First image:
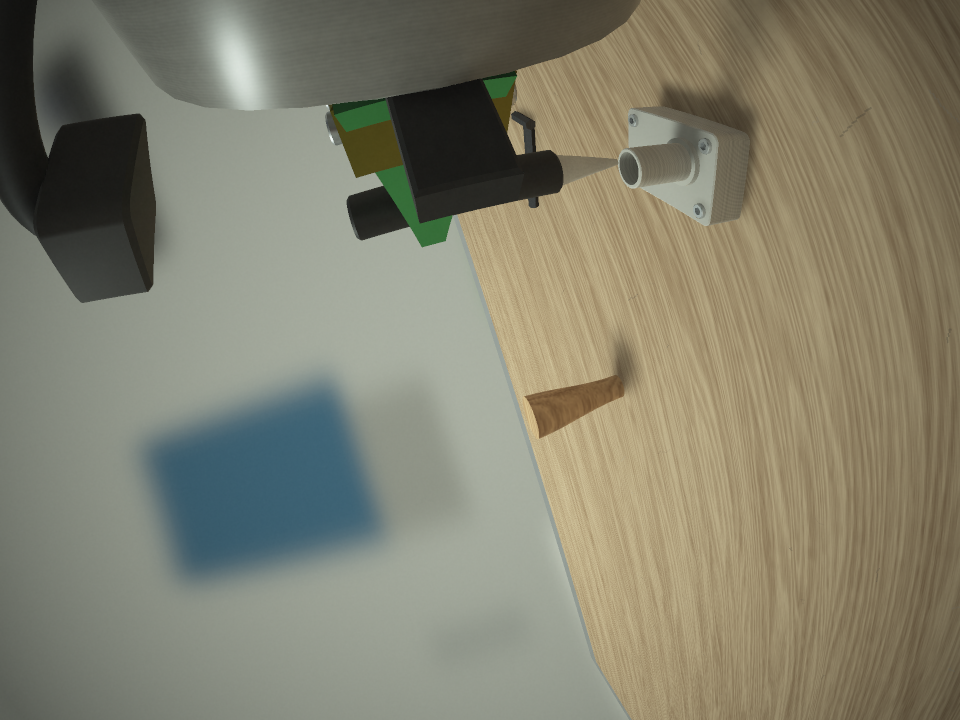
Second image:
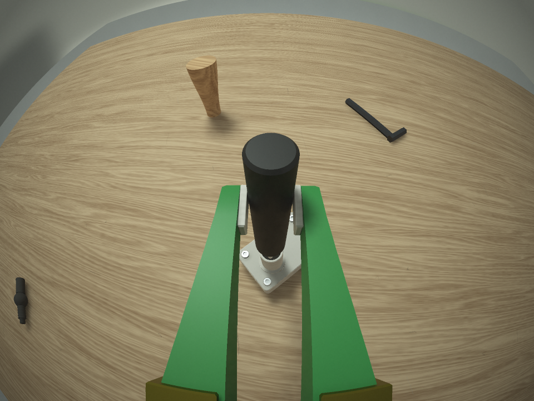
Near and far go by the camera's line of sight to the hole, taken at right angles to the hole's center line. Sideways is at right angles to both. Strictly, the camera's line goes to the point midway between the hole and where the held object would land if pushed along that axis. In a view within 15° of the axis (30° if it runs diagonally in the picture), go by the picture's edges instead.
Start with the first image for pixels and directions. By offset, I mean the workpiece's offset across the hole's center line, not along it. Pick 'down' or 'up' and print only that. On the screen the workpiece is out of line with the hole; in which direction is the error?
up
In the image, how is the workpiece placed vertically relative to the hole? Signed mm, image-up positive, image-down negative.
+3.0 mm
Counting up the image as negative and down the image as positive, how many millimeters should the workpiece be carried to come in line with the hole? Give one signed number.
+3.0 mm
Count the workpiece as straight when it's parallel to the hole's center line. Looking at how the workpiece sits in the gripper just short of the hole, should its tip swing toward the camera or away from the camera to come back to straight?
Its tip should swing 2.2° away from the camera.
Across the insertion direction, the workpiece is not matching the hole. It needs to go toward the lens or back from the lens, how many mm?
Back from the lens, 5.5 mm.
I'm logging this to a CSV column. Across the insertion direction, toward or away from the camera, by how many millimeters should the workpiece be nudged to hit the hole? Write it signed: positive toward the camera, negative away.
-5.5
